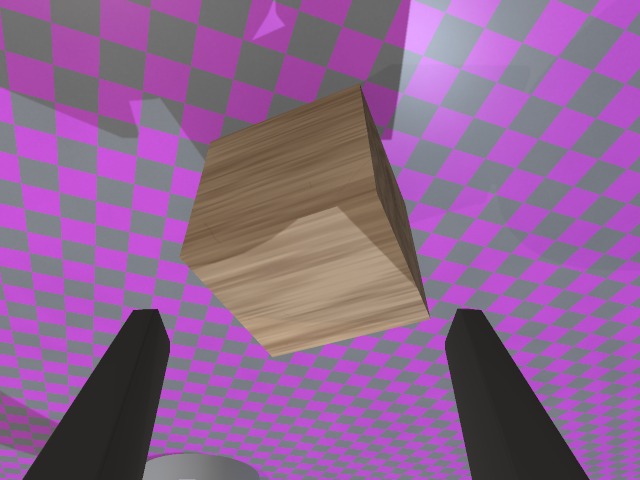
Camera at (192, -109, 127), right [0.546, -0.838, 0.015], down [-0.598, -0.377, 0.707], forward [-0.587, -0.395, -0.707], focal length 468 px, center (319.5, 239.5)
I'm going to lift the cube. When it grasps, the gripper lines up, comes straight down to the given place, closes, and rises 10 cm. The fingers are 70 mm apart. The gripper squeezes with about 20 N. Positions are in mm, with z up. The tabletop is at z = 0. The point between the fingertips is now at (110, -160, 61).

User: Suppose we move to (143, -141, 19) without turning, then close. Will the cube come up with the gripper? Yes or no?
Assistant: No

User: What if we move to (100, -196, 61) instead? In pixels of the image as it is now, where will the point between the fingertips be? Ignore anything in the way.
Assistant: (396, 381)

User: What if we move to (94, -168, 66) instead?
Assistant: (300, 383)
